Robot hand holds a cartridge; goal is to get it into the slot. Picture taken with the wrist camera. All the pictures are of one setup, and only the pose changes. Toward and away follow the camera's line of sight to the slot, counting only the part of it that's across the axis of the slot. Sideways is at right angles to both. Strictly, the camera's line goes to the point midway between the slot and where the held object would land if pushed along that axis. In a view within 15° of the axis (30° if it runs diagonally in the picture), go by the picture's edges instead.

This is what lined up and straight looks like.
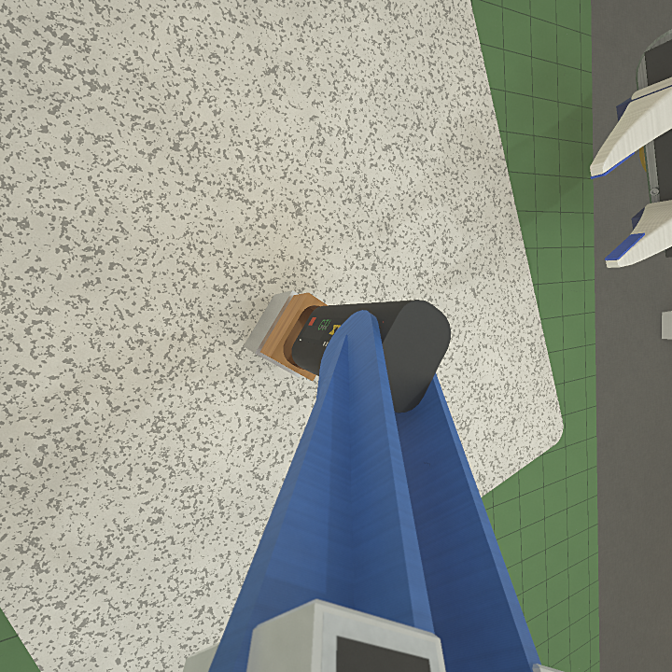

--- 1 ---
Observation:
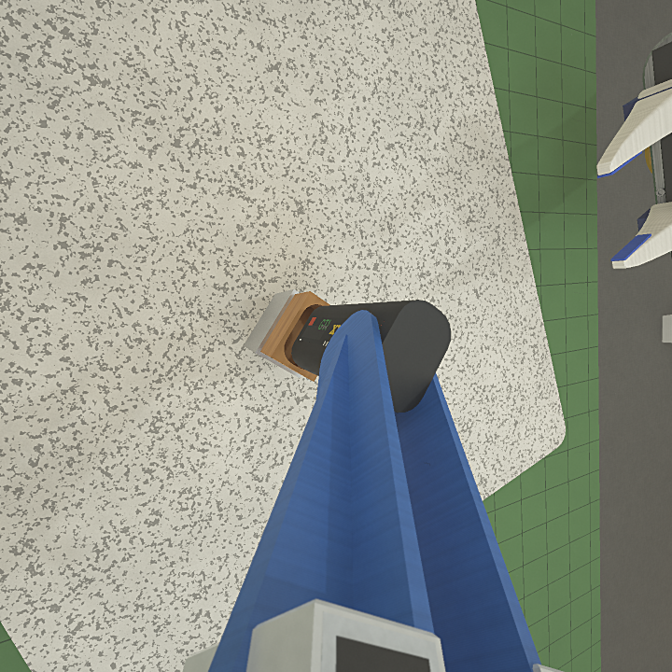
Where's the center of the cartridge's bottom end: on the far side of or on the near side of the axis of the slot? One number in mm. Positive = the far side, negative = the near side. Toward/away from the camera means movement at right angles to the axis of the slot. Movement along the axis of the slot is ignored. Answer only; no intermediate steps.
0.4
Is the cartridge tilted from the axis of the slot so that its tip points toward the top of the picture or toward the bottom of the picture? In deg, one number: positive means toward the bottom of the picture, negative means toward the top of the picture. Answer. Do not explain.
0
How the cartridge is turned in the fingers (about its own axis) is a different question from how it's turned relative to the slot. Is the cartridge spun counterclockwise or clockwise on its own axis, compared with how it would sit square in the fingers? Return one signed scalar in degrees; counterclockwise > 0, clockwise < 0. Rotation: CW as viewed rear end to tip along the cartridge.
0

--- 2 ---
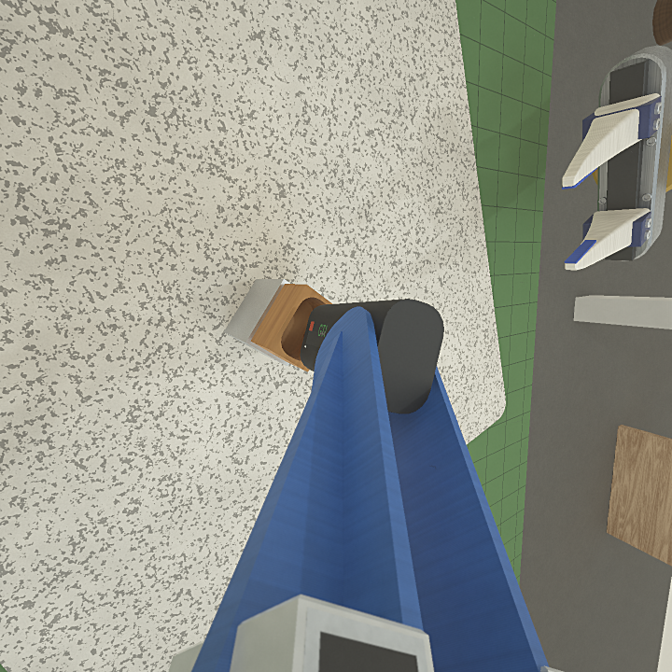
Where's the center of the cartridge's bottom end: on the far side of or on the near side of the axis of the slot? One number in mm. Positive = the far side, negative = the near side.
1.4
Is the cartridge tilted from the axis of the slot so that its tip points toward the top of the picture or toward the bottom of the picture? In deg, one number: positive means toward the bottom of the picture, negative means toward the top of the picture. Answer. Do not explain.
1
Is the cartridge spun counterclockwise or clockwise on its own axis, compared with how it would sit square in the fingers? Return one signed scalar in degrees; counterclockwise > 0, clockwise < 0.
17

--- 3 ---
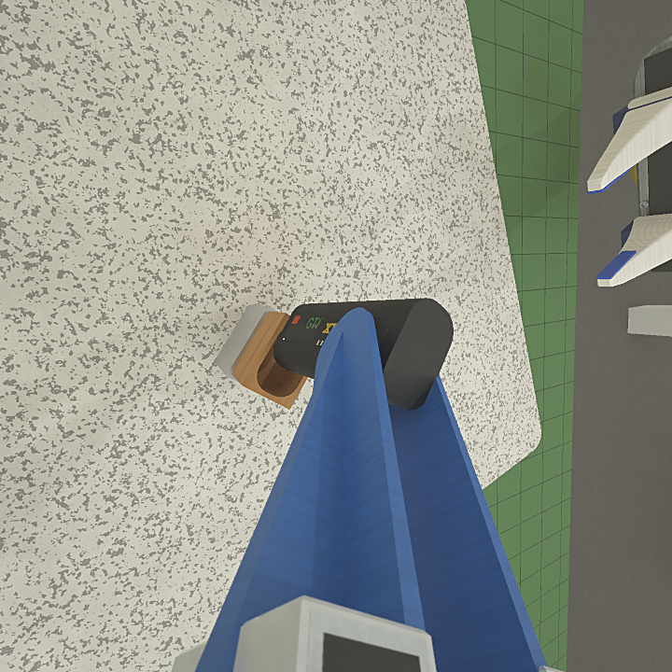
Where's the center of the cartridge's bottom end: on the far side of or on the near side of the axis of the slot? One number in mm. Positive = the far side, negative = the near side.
0.9
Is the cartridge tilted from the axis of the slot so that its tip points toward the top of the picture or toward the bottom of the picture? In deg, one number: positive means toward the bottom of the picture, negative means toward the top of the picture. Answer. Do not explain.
4
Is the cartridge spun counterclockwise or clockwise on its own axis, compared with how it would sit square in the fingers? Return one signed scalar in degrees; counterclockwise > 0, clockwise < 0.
1

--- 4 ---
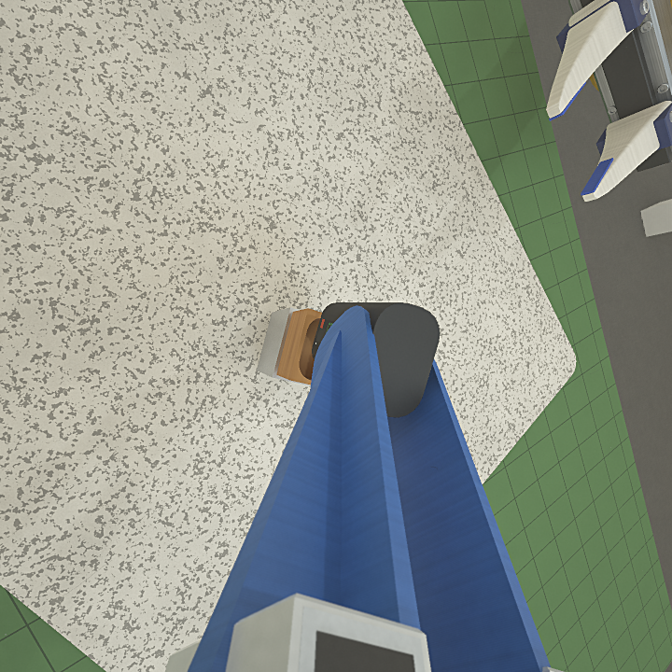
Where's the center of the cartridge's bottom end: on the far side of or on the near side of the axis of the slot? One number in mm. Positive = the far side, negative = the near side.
1.1
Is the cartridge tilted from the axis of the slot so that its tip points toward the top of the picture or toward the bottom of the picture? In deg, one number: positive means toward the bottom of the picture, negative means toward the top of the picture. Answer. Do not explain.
-6
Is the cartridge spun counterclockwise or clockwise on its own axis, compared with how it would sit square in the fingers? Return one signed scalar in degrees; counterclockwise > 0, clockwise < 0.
16

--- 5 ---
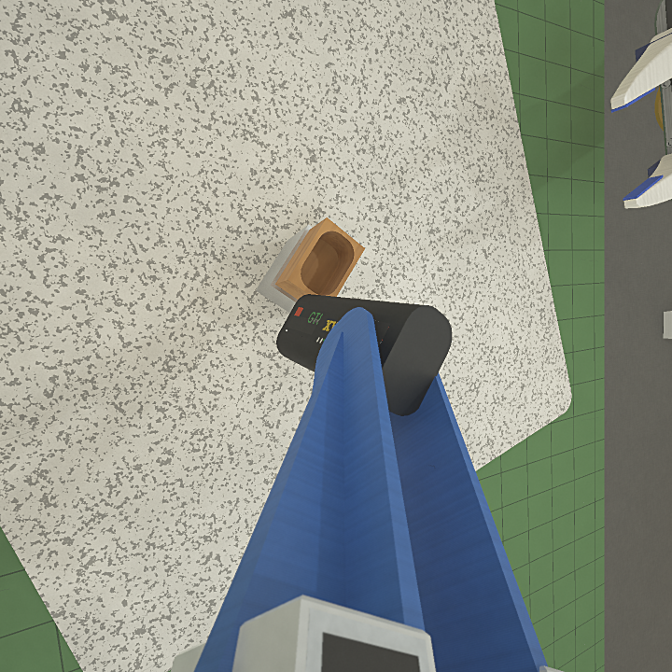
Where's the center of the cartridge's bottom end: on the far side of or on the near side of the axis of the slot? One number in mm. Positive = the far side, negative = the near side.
-19.1
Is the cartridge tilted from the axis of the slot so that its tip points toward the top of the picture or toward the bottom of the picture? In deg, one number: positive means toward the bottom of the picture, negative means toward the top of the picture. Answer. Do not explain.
-6
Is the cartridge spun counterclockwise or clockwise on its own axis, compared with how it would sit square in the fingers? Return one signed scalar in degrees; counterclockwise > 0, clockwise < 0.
2

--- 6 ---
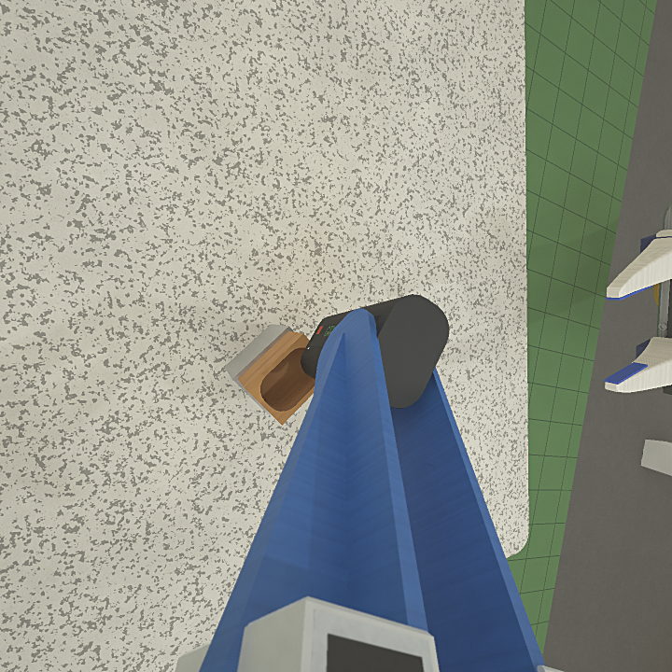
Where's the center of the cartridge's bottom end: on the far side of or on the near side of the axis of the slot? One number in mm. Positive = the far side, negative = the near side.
7.3
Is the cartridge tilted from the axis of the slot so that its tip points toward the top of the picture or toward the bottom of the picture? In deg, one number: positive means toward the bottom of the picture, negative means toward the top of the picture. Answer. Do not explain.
3
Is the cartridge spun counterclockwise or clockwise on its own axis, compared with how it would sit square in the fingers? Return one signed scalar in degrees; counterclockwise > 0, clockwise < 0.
0

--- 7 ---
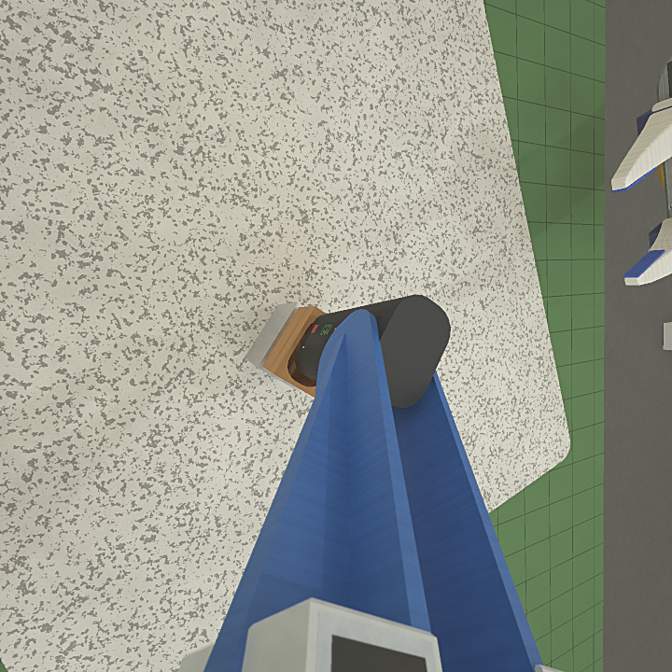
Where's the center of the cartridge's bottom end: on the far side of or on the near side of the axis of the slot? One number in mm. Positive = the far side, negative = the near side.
0.7
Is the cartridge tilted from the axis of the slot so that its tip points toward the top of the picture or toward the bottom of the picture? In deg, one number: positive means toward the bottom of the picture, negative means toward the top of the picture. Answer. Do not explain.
4
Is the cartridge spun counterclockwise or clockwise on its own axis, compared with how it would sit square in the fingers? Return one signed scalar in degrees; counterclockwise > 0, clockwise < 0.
0
